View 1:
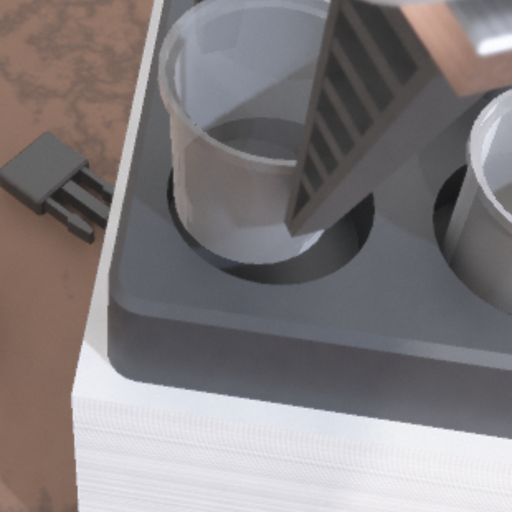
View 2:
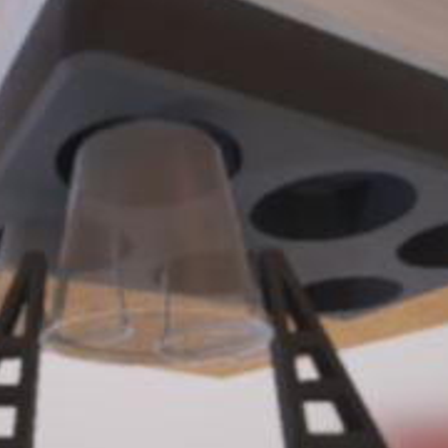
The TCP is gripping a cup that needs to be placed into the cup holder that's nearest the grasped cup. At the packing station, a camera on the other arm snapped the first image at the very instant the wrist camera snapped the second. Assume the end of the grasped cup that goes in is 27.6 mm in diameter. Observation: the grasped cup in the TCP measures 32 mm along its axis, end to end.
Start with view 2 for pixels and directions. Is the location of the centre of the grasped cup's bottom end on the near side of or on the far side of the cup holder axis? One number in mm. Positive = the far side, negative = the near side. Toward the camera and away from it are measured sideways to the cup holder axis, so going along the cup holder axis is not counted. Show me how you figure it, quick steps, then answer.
View 2: leading end at [148, 160], cup holder at [148, 166]
View 1: leading end at [252, 198], cup holder at [270, 196]
Let g be the gap along the axis, d the offset away from view 2's camera, and s the offset to the right in view 2
s ≈ 0.1 mm
In view 2 it looks -1.1 mm out along the axis: 0.87 g + 0.48 d = -1.1
In view 1 it looks -3.0 mm across the axis (right is positive): 0.81 d - 0.58 s = -3.0
Solving: g = 0.7 mm, d = -3.6 mm
Final answer: -3.6
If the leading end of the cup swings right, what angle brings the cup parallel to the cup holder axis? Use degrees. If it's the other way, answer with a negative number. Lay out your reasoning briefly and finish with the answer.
Leading end at [148, 160]
30 mm back along its center line: [155, 326]
If it were straight, that would be at [155, 326]
The difference has a component of 0.2 px right
At about 6.29 px/mm, that's 0.2 / 6.29 = 0.0 mm
Its tail end leans asin(0.0 / 30) = 0° that way
Final answer: 0
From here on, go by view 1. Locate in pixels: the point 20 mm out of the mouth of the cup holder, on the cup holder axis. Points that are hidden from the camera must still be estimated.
[288, 122]
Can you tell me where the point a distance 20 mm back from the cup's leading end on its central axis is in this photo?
[268, 124]
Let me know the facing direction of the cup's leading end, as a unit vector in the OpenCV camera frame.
[-0.03, 0.54, 0.84]
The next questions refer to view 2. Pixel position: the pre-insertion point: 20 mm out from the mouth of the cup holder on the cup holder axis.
[152, 266]
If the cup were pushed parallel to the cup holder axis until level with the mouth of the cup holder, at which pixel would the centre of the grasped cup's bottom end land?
[148, 156]
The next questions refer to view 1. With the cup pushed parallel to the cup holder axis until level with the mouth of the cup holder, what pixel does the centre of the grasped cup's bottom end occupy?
[251, 201]
